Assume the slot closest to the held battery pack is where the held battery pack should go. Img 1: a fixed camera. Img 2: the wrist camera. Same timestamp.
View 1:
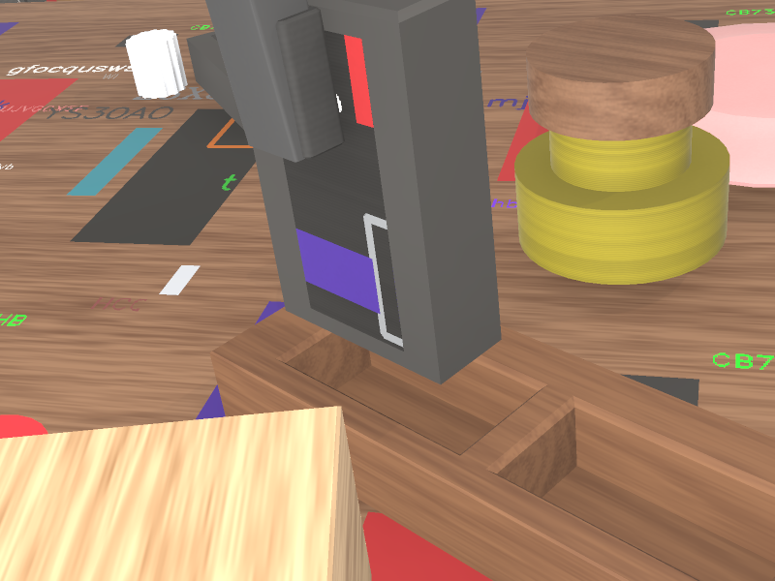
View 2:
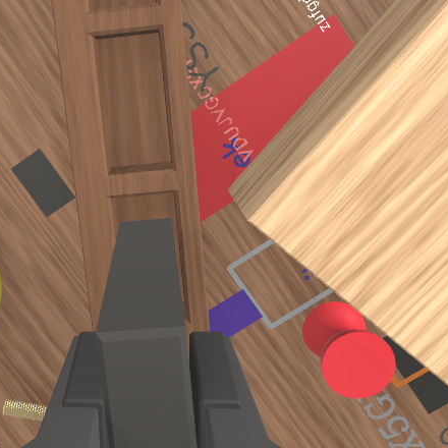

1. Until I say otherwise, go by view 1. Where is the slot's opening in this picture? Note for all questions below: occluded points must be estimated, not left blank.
x=406, y=371
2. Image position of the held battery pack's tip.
x=390, y=329
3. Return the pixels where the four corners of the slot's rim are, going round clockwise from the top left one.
x=284, y=357, x=362, y=307, x=538, y=385, x=459, y=449
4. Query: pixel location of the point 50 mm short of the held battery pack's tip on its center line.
x=355, y=89
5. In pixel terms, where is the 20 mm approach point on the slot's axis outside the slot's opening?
x=394, y=286
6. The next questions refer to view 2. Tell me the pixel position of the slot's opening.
x=149, y=261
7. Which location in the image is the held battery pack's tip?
x=151, y=279
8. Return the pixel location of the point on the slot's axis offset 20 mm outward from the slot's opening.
x=148, y=287
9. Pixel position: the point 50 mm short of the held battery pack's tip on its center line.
x=151, y=372
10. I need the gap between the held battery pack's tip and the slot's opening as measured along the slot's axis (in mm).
9.6 mm
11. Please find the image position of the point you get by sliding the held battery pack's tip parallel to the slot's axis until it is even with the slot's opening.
x=151, y=267
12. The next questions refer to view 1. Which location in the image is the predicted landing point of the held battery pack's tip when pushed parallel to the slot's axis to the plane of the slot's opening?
x=395, y=369
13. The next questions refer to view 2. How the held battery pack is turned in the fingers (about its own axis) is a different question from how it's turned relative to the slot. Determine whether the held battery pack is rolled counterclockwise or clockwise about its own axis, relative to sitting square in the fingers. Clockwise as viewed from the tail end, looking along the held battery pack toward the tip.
counterclockwise
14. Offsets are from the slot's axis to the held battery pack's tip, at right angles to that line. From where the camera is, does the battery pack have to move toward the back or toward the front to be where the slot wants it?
front
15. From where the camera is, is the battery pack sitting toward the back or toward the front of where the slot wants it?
back
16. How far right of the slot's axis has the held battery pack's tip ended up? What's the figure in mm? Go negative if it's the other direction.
0.9
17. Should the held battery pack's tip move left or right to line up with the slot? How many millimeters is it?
left, 0.9 mm
